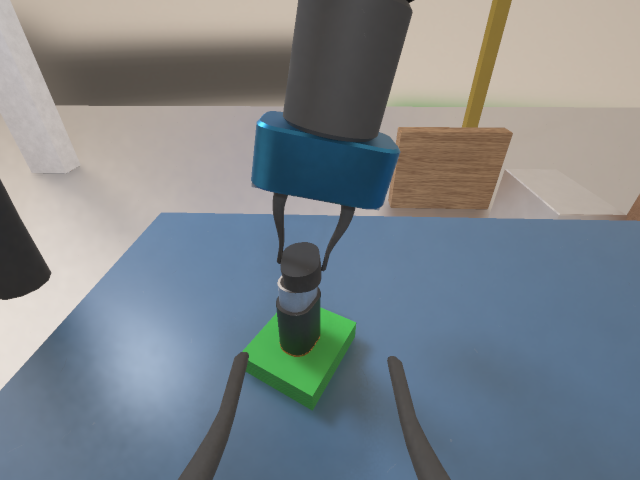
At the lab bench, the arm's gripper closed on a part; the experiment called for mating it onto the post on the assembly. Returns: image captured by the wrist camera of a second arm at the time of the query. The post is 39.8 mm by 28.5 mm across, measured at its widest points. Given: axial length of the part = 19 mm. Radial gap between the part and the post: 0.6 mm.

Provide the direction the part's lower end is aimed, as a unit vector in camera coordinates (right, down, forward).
[0.11, 0.80, 0.59]
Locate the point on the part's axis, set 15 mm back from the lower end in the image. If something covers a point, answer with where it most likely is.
[300, 261]
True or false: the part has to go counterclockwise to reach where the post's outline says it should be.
False.
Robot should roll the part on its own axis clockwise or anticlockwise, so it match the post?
clockwise
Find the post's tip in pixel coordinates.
[297, 277]
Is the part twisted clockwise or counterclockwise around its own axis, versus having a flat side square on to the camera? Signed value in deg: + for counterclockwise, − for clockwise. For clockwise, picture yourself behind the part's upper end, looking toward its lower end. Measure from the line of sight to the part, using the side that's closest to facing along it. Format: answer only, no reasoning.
-10
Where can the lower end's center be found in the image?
[303, 274]
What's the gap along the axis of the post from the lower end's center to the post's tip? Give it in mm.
6.8 mm
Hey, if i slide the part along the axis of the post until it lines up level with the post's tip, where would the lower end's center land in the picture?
[303, 280]
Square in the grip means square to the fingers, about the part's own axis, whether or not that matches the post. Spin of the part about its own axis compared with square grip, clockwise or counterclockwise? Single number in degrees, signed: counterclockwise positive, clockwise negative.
1
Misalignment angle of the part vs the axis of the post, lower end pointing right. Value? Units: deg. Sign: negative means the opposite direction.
6
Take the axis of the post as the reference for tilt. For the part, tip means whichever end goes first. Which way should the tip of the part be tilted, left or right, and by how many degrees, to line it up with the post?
Left, 6 degrees
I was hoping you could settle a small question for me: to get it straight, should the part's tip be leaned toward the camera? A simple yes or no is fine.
Yes
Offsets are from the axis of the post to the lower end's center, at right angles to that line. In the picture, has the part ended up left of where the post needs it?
No
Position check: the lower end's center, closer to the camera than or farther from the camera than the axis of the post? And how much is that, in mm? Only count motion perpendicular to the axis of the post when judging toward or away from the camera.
Closer, 3.6 mm
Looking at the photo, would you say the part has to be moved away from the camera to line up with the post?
Yes
